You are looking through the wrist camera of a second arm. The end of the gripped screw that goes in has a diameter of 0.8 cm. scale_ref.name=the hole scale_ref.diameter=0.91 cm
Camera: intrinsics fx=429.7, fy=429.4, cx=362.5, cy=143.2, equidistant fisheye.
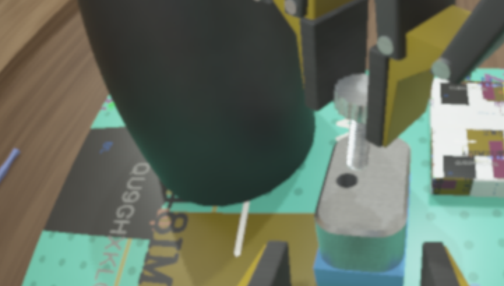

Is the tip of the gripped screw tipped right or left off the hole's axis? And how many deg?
left, 7°

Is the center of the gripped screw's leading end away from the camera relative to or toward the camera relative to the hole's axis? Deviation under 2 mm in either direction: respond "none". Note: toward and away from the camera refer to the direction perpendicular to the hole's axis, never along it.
toward

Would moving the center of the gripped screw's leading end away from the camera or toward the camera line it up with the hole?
away

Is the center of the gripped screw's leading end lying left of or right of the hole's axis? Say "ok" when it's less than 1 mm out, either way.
right

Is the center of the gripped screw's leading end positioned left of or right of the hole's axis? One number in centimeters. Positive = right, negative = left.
+0.4

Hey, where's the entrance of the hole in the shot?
(347, 180)

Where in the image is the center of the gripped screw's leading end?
(356, 163)

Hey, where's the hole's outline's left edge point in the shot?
(335, 181)

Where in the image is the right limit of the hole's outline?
(358, 179)

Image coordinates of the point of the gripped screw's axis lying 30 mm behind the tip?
(365, 90)

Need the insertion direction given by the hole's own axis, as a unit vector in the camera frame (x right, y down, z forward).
[0.02, 0.80, 0.60]

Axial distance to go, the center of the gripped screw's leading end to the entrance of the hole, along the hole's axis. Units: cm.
1.9 cm

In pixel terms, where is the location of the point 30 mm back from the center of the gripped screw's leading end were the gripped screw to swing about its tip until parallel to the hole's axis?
(353, 88)

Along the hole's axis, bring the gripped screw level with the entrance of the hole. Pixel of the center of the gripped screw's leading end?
(358, 201)

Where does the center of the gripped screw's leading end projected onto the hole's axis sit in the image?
(344, 143)

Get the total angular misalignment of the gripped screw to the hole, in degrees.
8°
